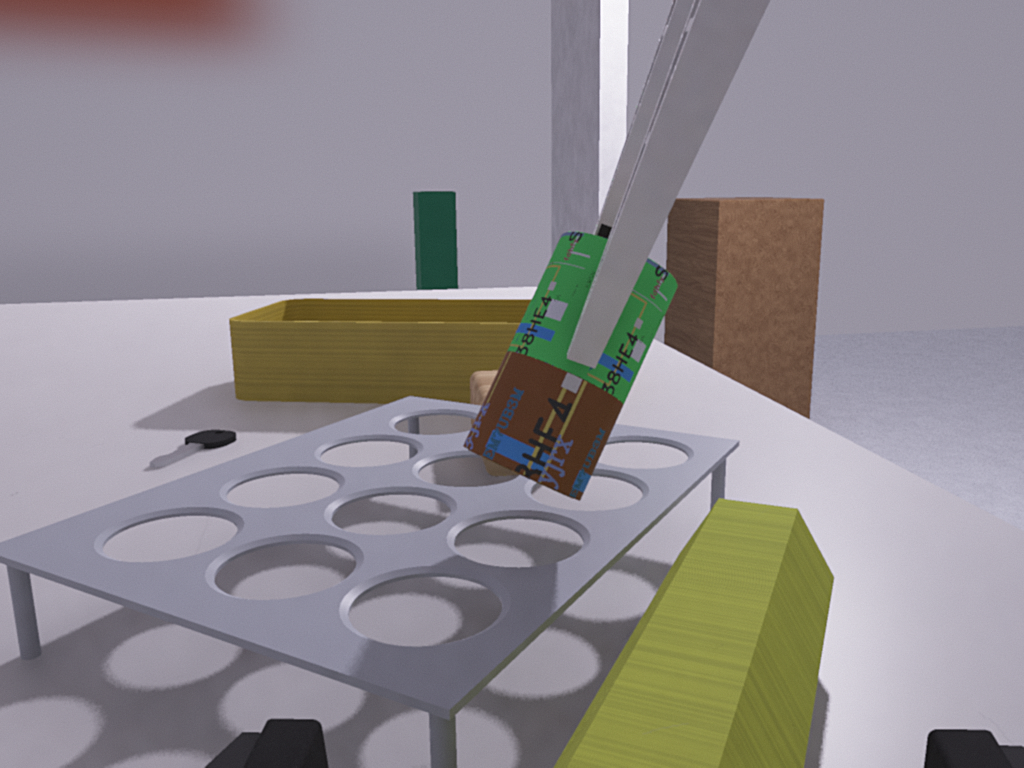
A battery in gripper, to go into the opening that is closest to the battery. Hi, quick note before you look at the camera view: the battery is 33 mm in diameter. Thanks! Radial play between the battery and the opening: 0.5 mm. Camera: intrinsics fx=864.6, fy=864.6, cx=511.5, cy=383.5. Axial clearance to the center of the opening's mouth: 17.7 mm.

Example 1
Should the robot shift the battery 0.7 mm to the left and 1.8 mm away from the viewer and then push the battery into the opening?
No. Swing the battery's upper end 26° to the left and 18° toward the viewer, pivoting on its tip. Then make that move, and slide it straight in.
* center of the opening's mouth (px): (518,536)
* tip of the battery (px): (520,474)
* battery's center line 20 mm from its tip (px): (553,403)
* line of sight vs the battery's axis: 89°
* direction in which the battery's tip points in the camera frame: [-0.42, 0.90, -0.08]
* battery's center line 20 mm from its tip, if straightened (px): (519,398)
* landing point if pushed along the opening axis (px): (521,538)
